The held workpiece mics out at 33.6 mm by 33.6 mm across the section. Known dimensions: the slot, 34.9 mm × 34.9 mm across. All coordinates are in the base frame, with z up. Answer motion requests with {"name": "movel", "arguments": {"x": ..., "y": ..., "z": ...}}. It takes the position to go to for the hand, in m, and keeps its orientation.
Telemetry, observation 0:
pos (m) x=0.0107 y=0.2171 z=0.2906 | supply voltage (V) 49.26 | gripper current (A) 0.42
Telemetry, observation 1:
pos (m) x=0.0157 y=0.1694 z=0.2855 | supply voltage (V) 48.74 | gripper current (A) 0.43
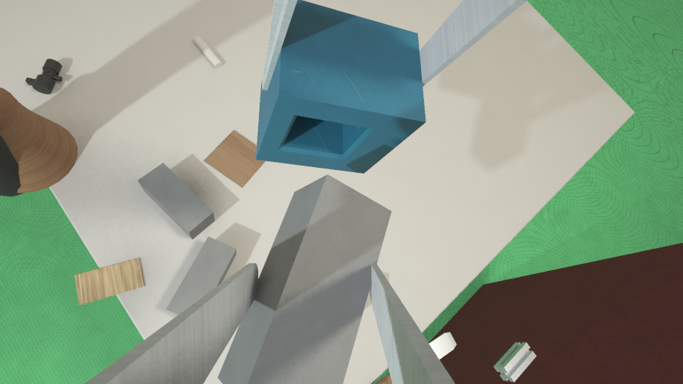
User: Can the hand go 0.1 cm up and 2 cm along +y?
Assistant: {"name": "movel", "arguments": {"x": 0.0157, "y": 0.1894, "z": 0.2865}}
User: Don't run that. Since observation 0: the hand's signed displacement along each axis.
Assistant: x=0.0050 y=-0.0477 z=-0.0051
